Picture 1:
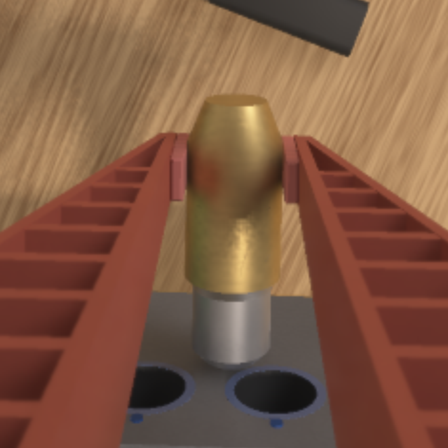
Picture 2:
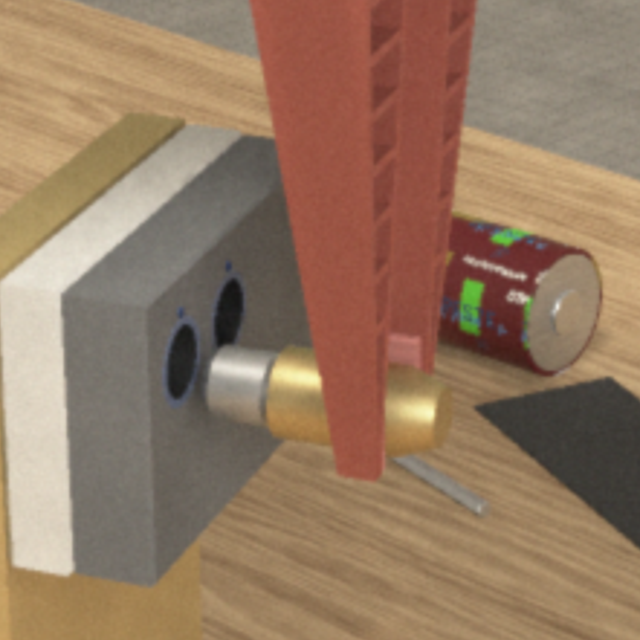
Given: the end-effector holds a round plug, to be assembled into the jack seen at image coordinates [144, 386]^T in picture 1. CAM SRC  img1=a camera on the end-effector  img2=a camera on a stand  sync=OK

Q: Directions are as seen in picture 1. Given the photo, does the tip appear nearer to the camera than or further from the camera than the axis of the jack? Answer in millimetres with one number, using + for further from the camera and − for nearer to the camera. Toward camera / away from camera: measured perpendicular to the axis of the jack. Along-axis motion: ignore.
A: 5.6
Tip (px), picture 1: [230, 355]
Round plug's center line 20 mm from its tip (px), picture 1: [233, 238]
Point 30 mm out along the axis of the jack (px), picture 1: [149, 202]
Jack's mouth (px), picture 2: [228, 315]
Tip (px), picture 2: [211, 380]
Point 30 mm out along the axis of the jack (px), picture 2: [384, 338]
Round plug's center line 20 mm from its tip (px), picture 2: [315, 397]
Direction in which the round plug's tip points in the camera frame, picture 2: [-0.91, -0.11, 0.40]
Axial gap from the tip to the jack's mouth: 2.3 mm
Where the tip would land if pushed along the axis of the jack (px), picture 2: [199, 378]
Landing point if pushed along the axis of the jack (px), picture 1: [230, 369]
